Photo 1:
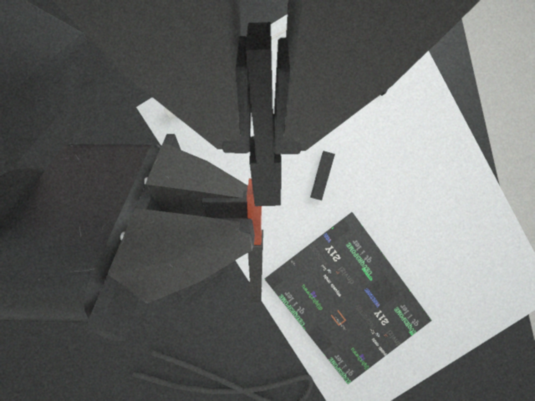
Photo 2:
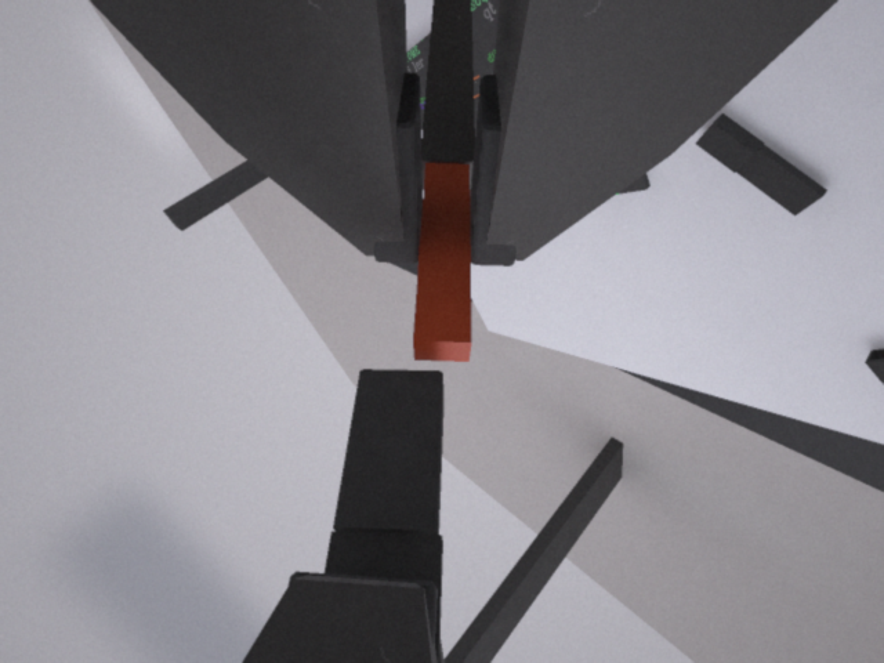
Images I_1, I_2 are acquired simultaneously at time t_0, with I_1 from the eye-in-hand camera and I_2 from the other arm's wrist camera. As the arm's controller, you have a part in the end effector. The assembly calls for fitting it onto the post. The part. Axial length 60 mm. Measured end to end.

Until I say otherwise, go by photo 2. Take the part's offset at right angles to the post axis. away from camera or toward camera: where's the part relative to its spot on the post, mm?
away from camera, 6 mm
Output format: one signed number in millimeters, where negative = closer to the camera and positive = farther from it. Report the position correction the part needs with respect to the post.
-6
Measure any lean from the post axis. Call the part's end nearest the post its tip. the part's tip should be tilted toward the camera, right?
yes
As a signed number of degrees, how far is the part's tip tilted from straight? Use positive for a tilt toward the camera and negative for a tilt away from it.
-4°
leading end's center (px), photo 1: [267, 193]
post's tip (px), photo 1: [255, 186]
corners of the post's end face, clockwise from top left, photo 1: [248, 178], [262, 178], [261, 195], [246, 194]
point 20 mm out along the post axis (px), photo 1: [254, 152]
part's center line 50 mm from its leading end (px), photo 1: [261, 76]
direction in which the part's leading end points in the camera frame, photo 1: [0.04, 0.60, 0.80]
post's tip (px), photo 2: [441, 351]
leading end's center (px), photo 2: [404, 385]
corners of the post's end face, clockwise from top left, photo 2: [412, 340], [471, 342], [469, 361], [414, 360]
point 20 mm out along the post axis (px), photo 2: [438, 473]
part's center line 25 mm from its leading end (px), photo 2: [388, 541]
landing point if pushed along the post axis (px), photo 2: [405, 367]
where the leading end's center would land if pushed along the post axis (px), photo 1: [267, 198]
